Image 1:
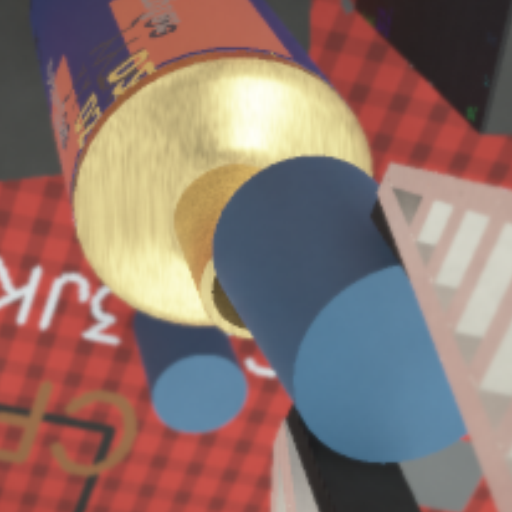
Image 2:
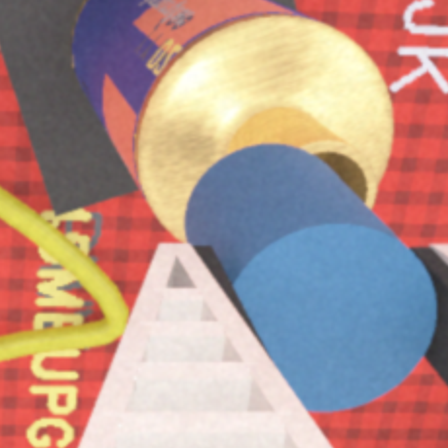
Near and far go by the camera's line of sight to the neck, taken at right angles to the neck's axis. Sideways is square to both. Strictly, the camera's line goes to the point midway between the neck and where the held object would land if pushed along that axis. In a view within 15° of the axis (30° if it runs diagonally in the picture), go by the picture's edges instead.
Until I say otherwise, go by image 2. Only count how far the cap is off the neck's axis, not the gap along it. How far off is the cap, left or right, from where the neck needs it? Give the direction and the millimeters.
10 mm left
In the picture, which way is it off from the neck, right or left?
left
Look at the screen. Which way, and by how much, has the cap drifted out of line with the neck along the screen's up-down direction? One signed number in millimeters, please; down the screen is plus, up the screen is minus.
+1 mm
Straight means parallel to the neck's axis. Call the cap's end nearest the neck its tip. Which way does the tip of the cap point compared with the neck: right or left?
Right
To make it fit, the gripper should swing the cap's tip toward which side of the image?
Left
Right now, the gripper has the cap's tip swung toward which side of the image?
Right
